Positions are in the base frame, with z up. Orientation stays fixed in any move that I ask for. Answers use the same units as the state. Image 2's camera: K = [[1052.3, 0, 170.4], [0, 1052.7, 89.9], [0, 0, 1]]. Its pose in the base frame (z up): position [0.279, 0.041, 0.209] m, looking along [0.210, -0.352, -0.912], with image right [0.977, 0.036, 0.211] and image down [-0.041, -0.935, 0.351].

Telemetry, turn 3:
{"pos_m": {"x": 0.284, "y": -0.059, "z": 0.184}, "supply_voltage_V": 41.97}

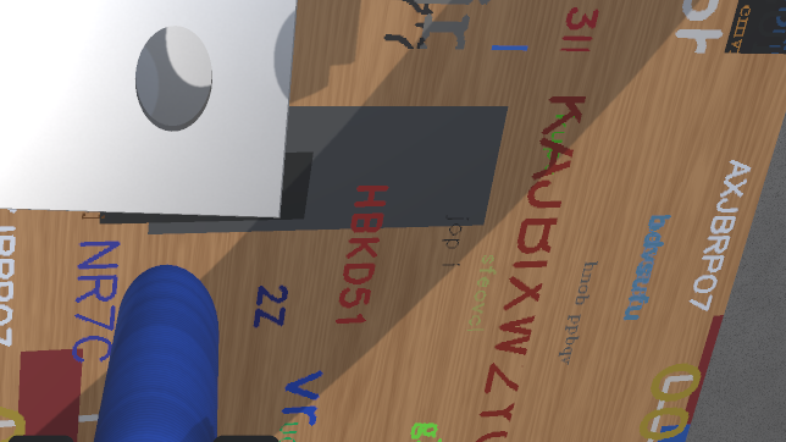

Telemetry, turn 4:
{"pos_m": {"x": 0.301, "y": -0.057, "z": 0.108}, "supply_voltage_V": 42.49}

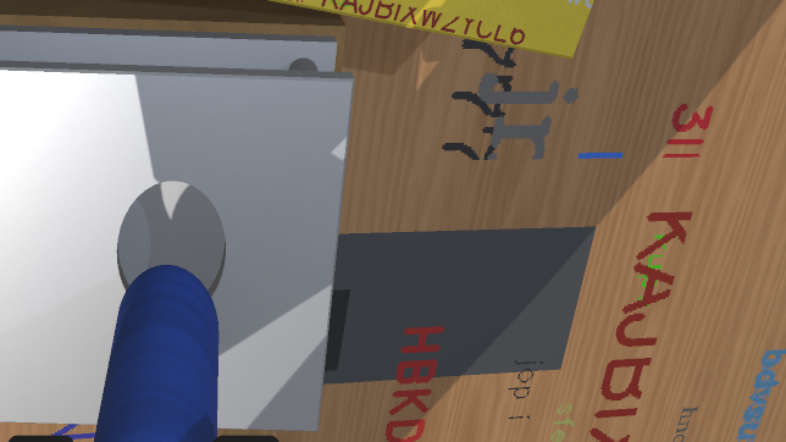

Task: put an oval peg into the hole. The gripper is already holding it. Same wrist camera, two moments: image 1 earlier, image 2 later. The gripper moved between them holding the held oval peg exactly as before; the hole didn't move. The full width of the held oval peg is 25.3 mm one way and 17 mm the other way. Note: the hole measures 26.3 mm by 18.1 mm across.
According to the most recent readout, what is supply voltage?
42.49 V

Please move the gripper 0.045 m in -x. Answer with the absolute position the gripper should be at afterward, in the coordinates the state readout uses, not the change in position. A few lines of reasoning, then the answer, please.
Now at {"x": 0.301, "y": -0.057, "z": 0.108}
Move by {"x": -0.045, "y": 0.000, "z": 0.000}
x: 0.301 - 0.045 = 0.256
y: -0.057 + 0.000 = -0.057
z: 0.108 + 0.000 = 0.108
Answer: {"x": 0.256, "y": -0.057, "z": 0.108}
